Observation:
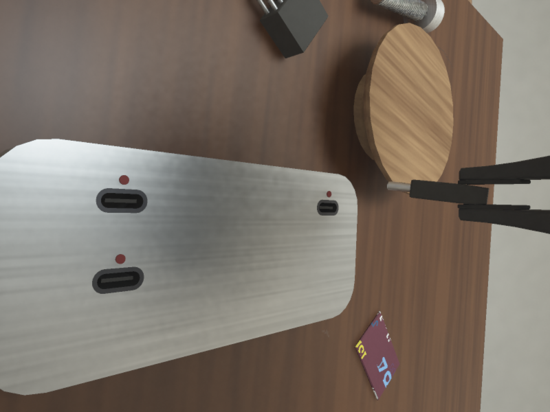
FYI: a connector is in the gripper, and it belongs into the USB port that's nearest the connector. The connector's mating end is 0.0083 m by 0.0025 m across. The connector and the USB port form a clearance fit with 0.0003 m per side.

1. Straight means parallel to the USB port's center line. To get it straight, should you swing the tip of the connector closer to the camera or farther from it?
farther
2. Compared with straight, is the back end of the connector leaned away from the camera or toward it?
Away from the camera
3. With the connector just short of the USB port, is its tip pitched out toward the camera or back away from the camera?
Out toward the camera
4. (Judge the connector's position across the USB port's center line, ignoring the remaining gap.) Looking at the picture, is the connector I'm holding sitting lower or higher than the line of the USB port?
higher
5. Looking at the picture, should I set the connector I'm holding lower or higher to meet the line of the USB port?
lower
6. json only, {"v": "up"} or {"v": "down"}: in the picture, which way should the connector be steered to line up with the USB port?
{"v": "down"}
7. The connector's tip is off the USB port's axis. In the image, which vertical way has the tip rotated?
Up
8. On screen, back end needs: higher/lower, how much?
Higher, 5.7°
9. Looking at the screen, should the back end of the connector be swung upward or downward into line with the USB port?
upward
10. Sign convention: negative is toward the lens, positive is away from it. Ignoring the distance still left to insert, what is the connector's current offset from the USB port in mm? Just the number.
7.3
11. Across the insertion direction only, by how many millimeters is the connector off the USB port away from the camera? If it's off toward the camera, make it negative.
+7.3 mm
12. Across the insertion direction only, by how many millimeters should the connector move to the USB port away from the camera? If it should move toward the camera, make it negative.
-7.3 mm
